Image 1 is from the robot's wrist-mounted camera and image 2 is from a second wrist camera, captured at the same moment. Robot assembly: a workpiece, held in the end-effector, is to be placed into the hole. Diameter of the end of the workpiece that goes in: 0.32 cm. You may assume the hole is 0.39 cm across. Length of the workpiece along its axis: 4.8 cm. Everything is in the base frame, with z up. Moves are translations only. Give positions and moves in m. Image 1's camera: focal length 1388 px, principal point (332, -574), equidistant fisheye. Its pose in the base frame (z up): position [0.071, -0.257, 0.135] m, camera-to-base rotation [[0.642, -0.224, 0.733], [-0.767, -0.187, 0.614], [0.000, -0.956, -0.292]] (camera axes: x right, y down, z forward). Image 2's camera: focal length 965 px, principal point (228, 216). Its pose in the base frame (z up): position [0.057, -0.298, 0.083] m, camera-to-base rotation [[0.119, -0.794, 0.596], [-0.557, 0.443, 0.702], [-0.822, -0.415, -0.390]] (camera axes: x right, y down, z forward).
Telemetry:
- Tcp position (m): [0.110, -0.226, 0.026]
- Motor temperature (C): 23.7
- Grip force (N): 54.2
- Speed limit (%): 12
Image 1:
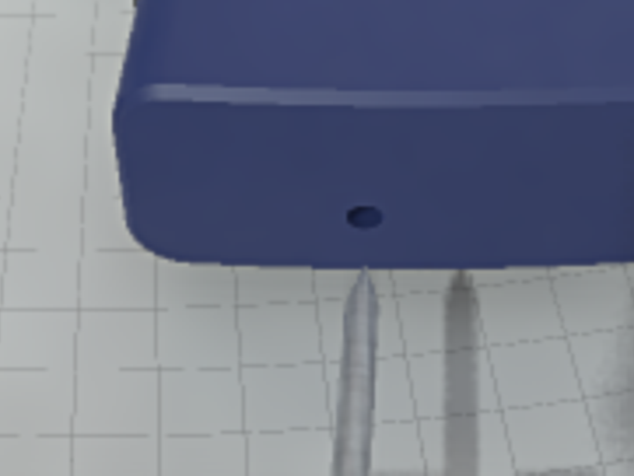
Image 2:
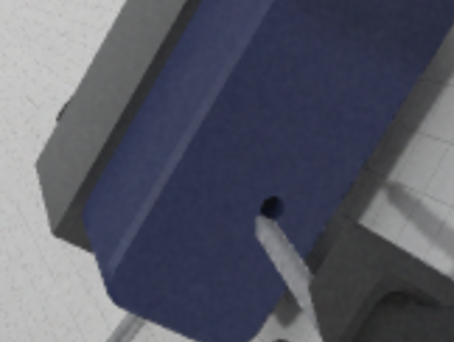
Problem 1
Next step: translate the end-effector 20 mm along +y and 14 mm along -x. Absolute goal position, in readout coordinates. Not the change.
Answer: [0.096, -0.206, 0.026]
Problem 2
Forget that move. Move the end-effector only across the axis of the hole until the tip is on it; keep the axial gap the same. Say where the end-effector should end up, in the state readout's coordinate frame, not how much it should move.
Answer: [0.110, -0.226, 0.019]
